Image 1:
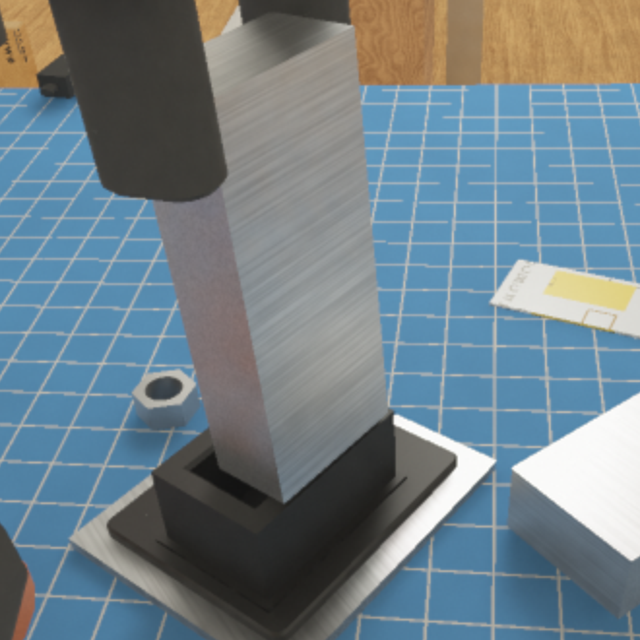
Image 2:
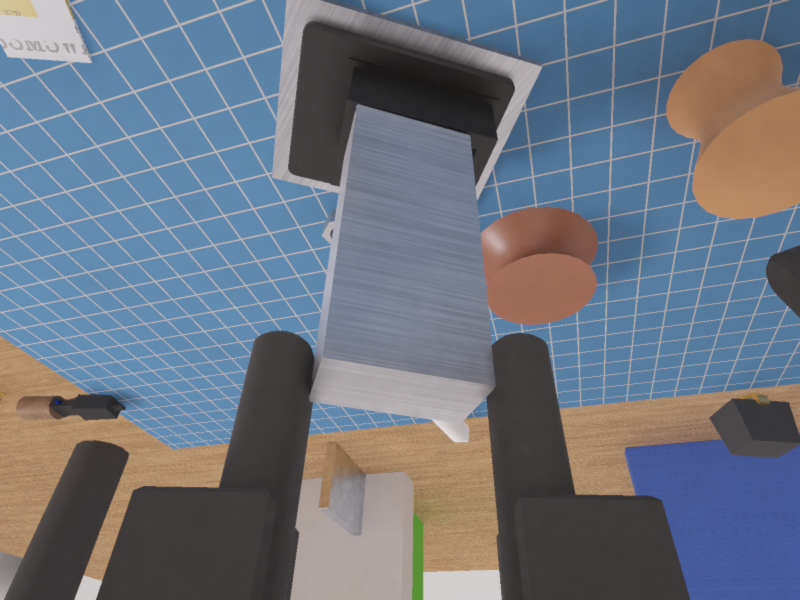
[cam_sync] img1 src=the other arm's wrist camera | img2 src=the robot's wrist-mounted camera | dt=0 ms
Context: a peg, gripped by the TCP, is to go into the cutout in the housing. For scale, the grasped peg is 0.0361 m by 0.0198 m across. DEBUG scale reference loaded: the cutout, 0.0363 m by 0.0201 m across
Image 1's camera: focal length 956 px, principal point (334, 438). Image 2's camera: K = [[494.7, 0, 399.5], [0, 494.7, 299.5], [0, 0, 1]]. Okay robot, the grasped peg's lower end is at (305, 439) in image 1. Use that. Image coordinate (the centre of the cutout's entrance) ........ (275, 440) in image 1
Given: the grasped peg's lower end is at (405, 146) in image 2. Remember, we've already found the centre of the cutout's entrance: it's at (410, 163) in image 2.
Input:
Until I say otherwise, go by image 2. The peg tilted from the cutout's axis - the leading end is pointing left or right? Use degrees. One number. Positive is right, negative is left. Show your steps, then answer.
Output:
Leading end at (405, 146)
50 mm back along its center line: (402, 263)
If it were straight, that would be at (400, 257)
The difference has a component of 1.8 px right
At about 3.9 px/mm, that's 1.8 / 3.9 = 0.5 mm
Its rear end leans asin(0.5 / 50) = 1° that way, so its leading end points left
Final answer: -1
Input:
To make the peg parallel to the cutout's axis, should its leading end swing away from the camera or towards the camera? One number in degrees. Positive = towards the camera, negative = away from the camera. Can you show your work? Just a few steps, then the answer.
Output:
If it were straight, the peg would be seen about 33° from end-on
It's seen about 35° from end-on
Its rear end leans 35 - 33 = 2° away from the camera, so its leading end points towards the camera
Final answer: -2
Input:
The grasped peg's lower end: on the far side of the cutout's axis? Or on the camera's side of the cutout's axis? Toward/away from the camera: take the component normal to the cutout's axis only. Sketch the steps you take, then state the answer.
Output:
Image 2: leading end at (405, 146), cutout at (410, 163)
Image 1: leading end at (305, 439), cutout at (275, 440)
Let g be the gap along the axis, d the offset away from image 2's camera, and s the offset to the right in image 2
s ≈ -1.8 mm
In image 2 it looks -5.1 mm out along the axis: 0.56 g + 0.83 d + 0.01 s = -5.1
In image 1 it looks 6.7 mm across the axis (right is positive): -0.84 d - 0.54 s = 6.7
Solving: g = 1.0 mm, d = -6.8 mm
Final answer: camera's side
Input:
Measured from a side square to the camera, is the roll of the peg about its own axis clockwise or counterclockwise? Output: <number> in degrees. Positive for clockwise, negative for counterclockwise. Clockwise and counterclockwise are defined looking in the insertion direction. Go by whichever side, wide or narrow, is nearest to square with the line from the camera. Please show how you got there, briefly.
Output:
Across its leading end, its midline runs from (350, 131) to (458, 160)
Square to the camera, that would run from (349, 145) to (462, 148)
So it's rolled about 16° clockwise
Final answer: 16
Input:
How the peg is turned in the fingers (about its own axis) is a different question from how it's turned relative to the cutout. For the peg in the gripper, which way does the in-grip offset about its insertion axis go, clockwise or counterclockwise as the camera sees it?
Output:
clockwise
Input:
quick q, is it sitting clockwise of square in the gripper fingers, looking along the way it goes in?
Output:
yes
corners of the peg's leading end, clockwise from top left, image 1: (219, 468), (324, 383), (388, 412), (283, 503)
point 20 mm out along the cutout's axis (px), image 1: (266, 371)
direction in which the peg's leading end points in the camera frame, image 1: [0.10, 0.75, 0.65]
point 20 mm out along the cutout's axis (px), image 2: (409, 201)
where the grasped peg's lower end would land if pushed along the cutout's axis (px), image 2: (405, 144)
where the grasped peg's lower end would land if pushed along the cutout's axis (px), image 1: (305, 442)
